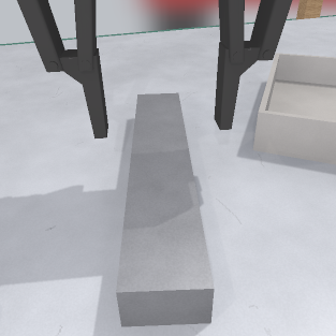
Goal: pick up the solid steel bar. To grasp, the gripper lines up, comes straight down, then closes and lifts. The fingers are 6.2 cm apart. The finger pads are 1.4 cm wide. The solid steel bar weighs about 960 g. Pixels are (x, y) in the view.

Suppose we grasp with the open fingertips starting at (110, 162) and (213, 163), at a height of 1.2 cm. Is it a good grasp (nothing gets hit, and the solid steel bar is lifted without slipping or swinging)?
Yes
